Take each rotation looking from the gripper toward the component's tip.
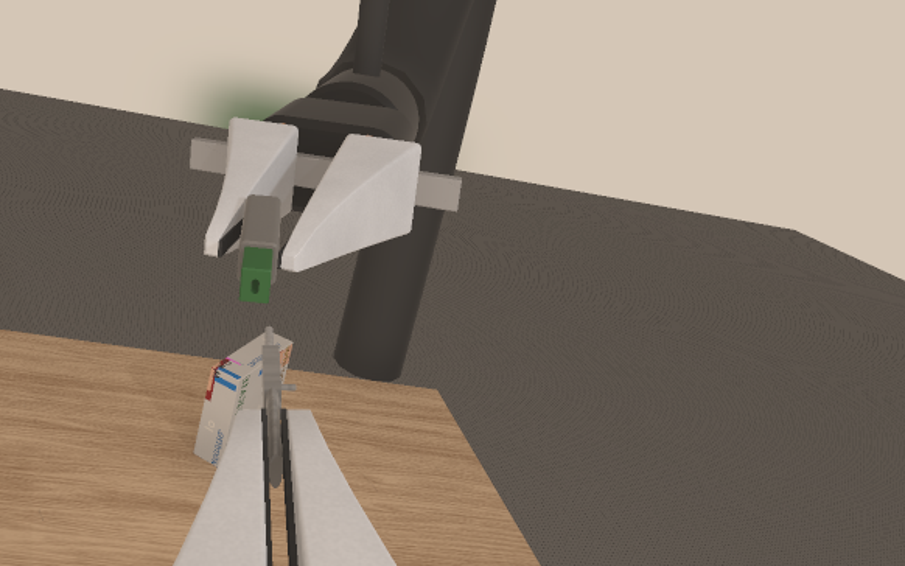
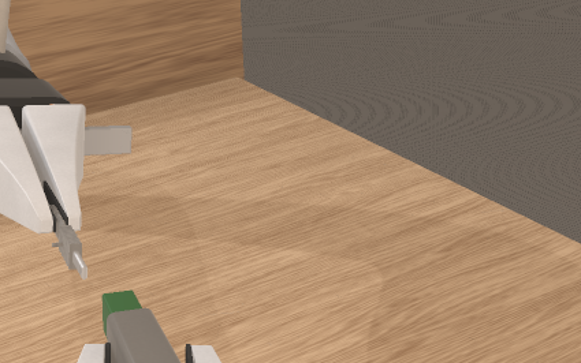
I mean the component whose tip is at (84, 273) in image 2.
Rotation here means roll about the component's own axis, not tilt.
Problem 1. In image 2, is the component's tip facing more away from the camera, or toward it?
toward
